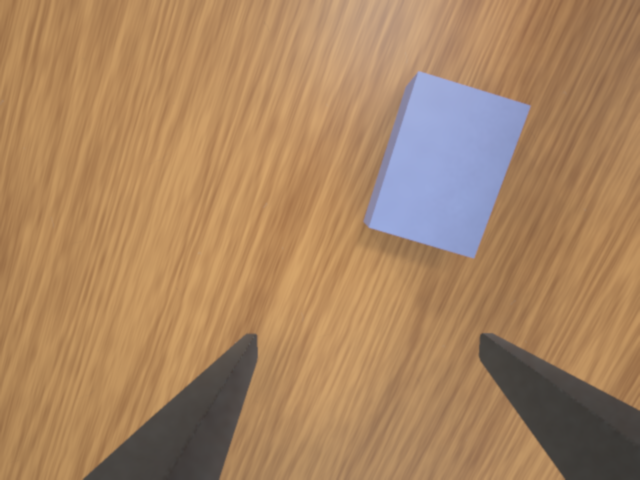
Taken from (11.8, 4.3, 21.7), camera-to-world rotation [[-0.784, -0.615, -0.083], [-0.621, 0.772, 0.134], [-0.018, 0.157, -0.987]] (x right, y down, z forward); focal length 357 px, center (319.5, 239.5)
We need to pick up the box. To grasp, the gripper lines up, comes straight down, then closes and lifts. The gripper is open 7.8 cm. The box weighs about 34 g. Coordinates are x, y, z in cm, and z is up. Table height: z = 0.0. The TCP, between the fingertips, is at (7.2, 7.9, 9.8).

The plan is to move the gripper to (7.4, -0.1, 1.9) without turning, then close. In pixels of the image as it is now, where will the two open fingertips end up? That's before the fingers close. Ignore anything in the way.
(368, 169) and (513, 168)

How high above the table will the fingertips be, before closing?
1.9 cm

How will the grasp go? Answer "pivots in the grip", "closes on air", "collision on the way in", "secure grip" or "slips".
secure grip
